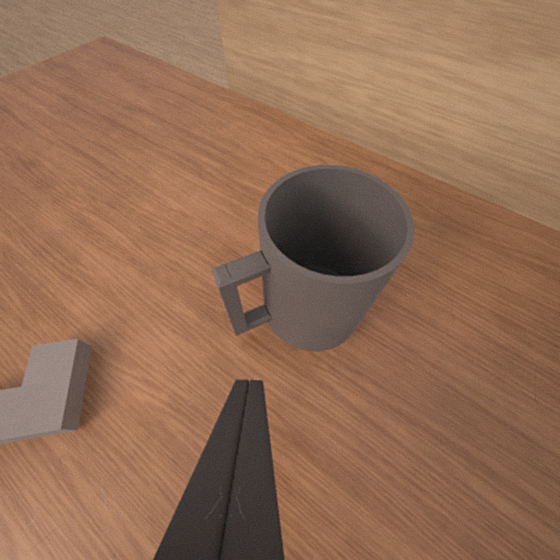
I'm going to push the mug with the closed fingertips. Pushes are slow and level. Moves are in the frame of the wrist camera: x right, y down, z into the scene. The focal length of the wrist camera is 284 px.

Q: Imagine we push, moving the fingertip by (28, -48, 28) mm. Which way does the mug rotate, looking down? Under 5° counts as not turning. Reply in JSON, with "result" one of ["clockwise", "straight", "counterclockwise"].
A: {"result": "straight"}

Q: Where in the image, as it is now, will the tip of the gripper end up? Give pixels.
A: (301, 287)

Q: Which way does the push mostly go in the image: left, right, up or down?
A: up

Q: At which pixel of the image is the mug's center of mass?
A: (311, 279)

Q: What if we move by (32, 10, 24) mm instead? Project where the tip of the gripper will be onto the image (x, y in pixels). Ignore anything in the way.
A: (308, 386)

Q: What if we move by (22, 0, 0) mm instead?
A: (292, 385)

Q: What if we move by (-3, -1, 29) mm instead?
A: (249, 365)

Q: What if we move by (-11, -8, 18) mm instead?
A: (233, 358)

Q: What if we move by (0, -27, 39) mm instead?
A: (256, 319)

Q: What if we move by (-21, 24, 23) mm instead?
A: (217, 412)
